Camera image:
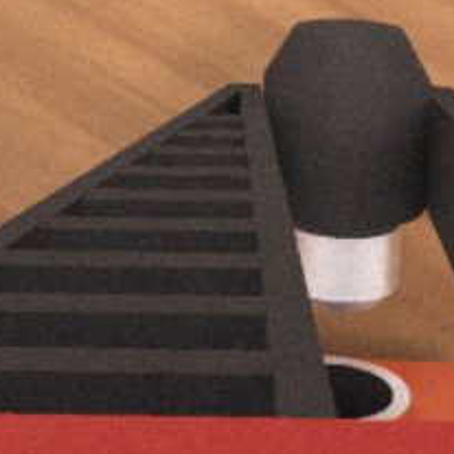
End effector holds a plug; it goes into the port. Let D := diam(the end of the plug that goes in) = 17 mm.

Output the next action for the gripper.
It's lined up and straight, so slide it straight in.
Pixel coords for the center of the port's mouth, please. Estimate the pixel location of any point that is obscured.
(334, 390)
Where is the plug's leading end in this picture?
(337, 295)
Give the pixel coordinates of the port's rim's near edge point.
(333, 420)
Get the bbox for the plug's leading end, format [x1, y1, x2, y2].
[296, 279, 378, 312]
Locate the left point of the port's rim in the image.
(275, 386)
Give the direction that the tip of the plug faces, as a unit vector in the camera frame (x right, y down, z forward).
[-0.03, 0.99, 0.13]
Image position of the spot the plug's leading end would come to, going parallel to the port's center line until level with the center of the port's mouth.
(334, 391)
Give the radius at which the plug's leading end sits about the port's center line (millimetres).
0 mm
